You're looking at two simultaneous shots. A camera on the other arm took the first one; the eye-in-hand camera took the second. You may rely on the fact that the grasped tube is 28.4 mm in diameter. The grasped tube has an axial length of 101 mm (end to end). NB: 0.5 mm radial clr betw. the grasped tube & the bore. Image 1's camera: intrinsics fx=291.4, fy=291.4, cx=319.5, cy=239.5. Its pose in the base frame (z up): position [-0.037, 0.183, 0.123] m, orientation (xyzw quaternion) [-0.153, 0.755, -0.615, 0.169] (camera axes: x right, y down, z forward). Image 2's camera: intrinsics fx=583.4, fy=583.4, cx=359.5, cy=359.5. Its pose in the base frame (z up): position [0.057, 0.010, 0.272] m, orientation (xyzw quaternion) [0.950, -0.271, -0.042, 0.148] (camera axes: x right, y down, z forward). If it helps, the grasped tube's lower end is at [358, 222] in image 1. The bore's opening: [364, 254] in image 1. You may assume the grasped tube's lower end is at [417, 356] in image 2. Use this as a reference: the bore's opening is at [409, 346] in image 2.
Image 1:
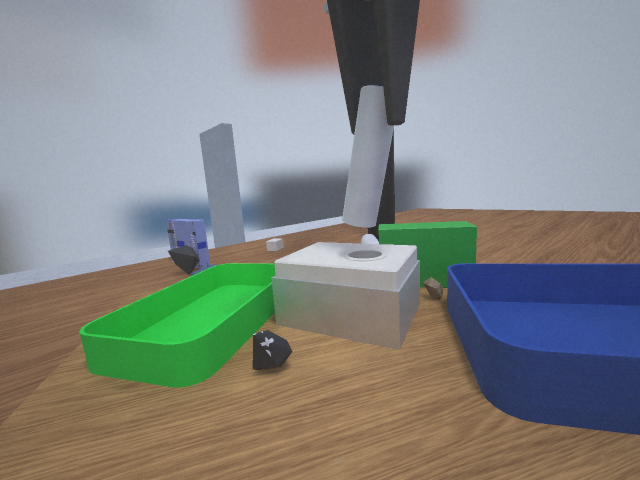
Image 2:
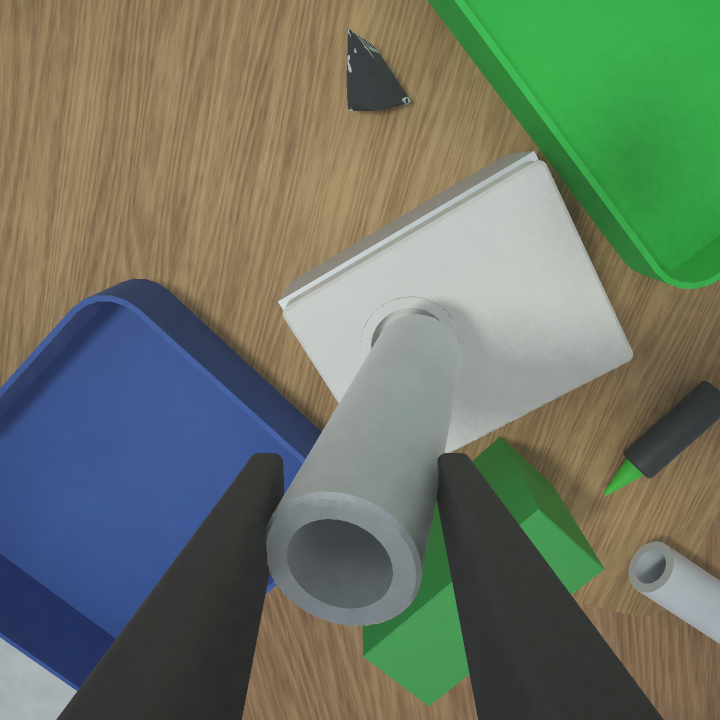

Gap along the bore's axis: 28.6 mm
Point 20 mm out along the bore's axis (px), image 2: [414, 362]
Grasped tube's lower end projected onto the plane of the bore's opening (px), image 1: [360, 255]
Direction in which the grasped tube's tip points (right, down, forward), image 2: [0.22, -0.36, 0.90]
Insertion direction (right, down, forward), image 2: [0.00, -0.31, 0.95]

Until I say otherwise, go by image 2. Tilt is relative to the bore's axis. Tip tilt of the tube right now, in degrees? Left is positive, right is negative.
-14°

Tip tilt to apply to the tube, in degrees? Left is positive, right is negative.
+14°
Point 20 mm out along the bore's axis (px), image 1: [364, 231]
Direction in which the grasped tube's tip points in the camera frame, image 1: [-0.11, 0.94, 0.33]
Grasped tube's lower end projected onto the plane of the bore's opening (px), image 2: [410, 333]
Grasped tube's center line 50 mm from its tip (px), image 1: [368, 160]

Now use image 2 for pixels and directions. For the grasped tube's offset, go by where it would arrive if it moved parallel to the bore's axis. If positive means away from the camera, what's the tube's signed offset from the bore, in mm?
-4.7 mm

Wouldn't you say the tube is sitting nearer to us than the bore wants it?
Yes

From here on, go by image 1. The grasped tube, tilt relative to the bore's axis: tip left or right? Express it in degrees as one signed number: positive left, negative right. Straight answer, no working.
11

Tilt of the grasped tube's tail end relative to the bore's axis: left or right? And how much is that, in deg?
Right, 11°
